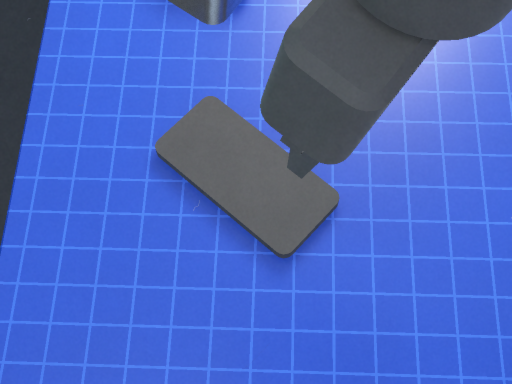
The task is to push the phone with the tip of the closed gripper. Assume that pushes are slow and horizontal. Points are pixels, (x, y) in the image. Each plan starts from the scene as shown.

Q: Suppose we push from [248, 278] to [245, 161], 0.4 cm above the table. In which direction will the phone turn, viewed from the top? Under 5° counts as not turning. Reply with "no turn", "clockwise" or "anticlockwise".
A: anticlockwise

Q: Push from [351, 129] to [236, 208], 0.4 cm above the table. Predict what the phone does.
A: It slides, and turns clockwise by about 40° (seen from above).

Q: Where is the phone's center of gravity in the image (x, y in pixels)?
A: [245, 173]
